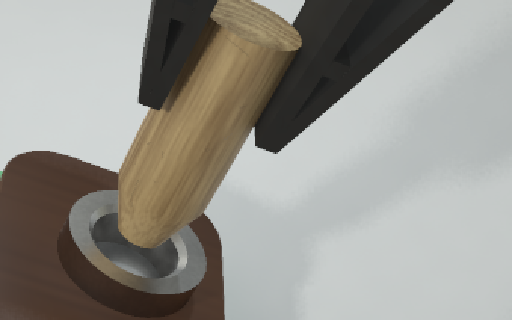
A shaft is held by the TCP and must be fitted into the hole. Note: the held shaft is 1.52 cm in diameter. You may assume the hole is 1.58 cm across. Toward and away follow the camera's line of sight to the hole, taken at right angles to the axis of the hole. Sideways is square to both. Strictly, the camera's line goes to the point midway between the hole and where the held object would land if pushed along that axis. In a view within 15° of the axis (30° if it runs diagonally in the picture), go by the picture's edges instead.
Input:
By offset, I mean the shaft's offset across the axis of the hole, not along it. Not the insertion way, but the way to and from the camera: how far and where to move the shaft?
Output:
0.7 mm farther from the camera
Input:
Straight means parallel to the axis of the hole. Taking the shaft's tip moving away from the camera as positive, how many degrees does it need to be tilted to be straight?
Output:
3°
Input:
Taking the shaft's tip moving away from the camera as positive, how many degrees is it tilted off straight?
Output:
-3°
